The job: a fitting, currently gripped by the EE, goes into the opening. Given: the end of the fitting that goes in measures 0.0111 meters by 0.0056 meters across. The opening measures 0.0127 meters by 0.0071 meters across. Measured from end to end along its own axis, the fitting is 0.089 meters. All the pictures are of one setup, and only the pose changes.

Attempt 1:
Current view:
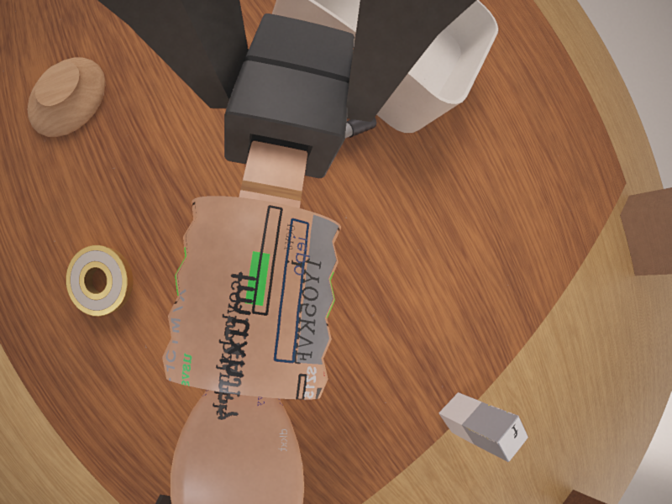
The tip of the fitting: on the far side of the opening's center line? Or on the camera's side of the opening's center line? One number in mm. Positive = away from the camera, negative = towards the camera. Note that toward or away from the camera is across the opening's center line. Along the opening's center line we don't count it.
0.0
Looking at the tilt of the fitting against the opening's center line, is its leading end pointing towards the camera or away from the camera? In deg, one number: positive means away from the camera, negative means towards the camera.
0
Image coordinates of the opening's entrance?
(279, 149)
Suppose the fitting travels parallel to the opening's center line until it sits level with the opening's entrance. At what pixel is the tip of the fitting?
(279, 149)
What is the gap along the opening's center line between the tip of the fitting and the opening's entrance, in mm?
0.9 mm

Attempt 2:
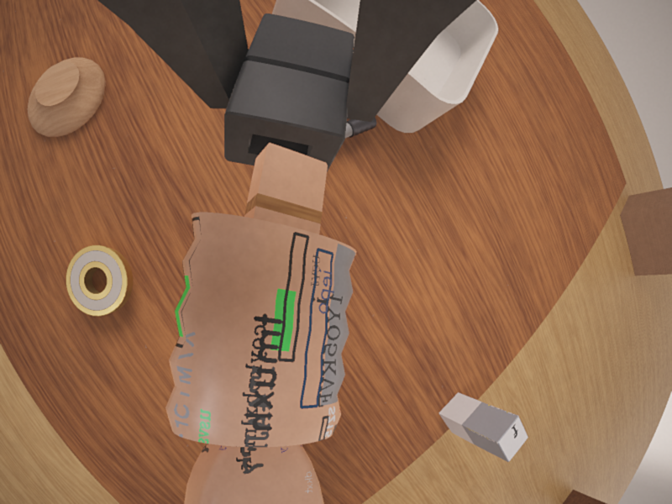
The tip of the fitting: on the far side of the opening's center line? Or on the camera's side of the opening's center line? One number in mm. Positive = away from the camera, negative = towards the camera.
-8.5
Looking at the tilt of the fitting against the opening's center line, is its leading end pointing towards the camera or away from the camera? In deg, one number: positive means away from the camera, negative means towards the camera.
-5
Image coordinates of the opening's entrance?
(279, 149)
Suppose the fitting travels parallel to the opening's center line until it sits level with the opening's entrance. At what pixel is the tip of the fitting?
(297, 126)
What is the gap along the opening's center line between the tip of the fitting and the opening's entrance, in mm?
7.2 mm

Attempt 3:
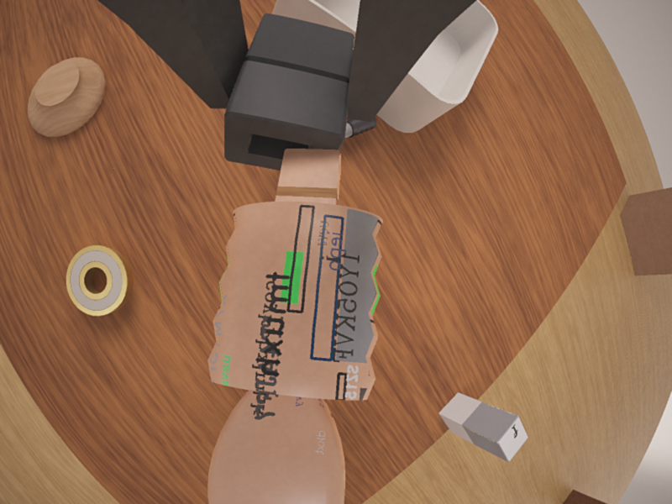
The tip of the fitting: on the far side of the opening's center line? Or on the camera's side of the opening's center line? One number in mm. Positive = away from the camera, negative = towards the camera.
0.3
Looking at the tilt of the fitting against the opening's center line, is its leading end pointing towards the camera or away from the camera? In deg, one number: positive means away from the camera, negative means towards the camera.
2
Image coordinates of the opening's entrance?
(279, 149)
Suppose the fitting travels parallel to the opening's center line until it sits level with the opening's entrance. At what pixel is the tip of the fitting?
(314, 155)
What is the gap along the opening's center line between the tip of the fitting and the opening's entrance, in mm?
0.3 mm

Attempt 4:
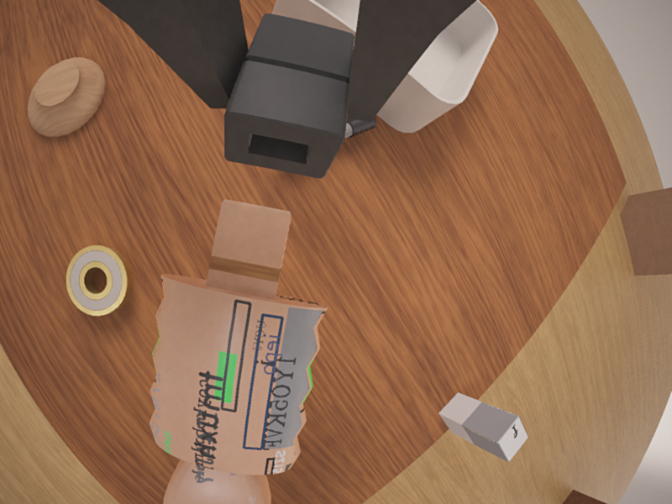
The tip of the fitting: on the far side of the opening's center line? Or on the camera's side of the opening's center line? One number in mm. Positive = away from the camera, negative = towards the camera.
-7.0
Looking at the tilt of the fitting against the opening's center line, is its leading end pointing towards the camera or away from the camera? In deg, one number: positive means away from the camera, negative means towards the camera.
-17
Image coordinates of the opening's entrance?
(279, 149)
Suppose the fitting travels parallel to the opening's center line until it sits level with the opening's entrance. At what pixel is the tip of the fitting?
(275, 127)
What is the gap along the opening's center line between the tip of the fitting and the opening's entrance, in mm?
16.7 mm
